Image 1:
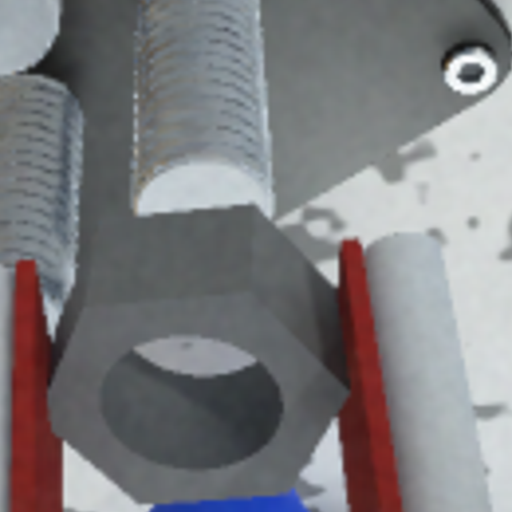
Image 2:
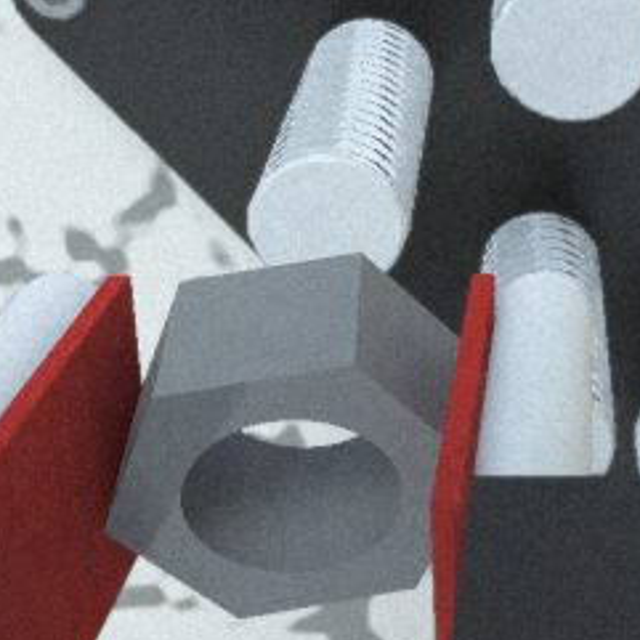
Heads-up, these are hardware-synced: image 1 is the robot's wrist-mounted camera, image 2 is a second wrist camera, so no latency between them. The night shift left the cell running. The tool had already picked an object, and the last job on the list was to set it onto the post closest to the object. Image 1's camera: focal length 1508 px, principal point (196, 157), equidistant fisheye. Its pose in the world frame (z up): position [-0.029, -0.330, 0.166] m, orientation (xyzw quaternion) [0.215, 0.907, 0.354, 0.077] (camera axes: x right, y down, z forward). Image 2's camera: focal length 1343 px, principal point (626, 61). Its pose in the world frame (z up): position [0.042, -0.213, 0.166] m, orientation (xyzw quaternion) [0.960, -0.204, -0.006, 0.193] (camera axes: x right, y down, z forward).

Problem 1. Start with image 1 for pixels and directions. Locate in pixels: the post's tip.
(202, 211)
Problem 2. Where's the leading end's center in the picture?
(199, 312)
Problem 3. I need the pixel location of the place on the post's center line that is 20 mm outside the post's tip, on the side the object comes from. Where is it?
(206, 401)
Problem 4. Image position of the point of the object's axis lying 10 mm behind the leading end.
(191, 404)
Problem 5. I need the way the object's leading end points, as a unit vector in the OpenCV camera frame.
[0.06, -0.56, 0.83]
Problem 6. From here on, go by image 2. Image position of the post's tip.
(327, 227)
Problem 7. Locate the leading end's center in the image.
(306, 376)
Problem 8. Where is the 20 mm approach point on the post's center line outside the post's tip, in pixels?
(281, 389)
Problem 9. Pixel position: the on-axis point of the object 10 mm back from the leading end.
(293, 496)
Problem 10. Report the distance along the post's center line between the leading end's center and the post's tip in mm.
14 mm
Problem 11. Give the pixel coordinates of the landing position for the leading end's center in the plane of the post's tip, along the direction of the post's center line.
(335, 266)
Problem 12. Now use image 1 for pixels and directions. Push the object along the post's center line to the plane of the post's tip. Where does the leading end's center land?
(197, 182)
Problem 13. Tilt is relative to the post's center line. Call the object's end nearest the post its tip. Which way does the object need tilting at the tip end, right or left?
Left
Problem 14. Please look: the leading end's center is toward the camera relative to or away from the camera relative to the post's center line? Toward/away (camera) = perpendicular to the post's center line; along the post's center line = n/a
toward
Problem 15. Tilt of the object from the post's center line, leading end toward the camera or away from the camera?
away
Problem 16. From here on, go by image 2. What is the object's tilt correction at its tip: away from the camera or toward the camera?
The tip needs 7° away from the camera.
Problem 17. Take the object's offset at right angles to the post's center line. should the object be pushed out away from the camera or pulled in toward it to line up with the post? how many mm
pulled in toward the camera, 3 mm
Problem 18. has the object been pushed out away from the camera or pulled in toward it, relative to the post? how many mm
pushed out away from the camera, 3 mm
